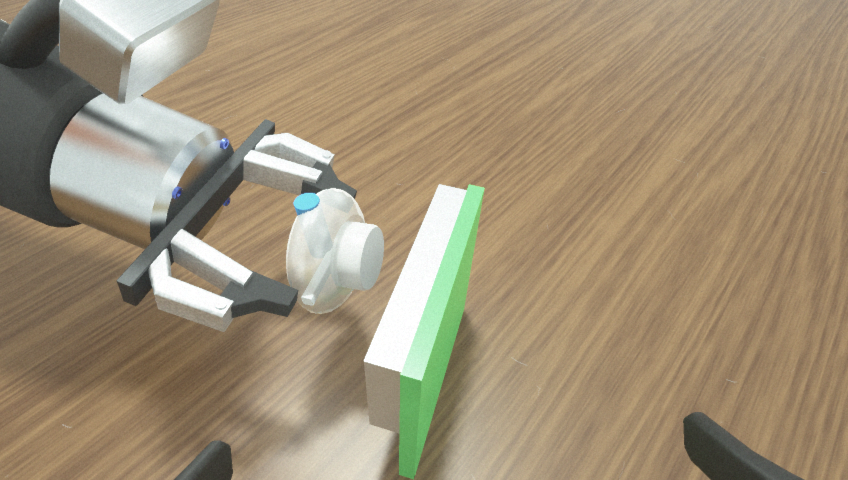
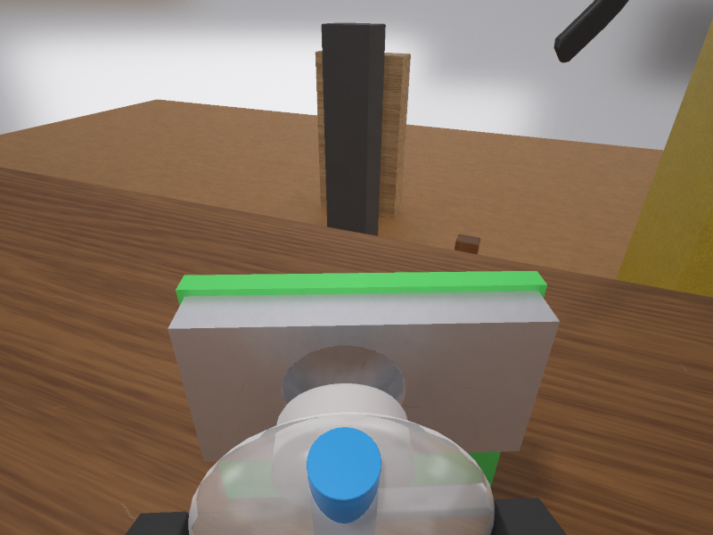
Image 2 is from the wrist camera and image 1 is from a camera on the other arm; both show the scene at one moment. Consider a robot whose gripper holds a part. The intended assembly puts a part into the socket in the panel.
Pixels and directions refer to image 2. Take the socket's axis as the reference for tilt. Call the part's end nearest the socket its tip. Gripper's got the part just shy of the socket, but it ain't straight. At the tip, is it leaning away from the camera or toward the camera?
Toward
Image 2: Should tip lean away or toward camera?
away
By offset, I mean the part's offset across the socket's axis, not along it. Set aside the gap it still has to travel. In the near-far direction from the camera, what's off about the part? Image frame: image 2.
It's too near the camera.
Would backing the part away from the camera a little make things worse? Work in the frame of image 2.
No
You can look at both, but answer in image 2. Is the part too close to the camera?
Yes.
